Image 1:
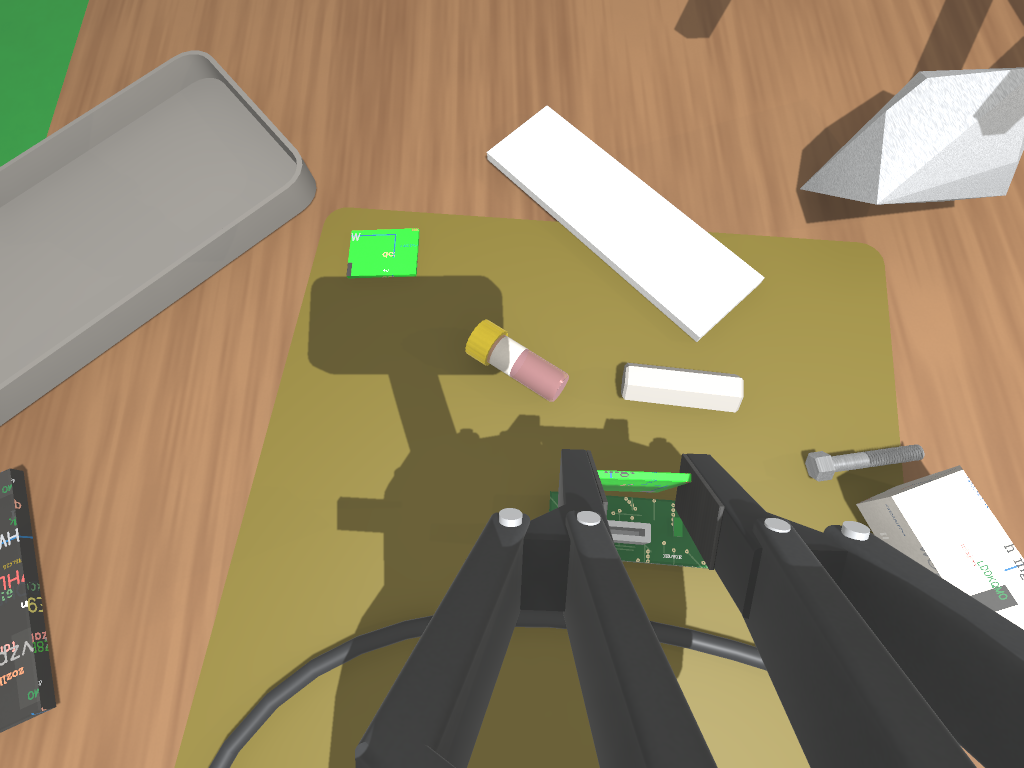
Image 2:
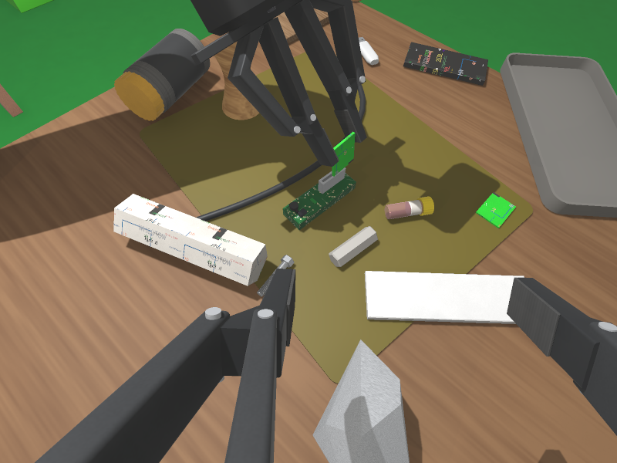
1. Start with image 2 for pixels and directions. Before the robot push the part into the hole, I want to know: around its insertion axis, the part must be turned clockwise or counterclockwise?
Clockwise
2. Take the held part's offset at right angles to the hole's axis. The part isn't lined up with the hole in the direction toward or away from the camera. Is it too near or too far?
Too near
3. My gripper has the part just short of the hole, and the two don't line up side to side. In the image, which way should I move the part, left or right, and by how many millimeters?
Left, 8.2 mm
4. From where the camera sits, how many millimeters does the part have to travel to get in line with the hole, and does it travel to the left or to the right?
8.2 mm, to the left
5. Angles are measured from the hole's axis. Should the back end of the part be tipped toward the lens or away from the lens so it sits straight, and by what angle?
Away from the lens, 2°
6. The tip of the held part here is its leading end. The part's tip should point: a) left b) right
a
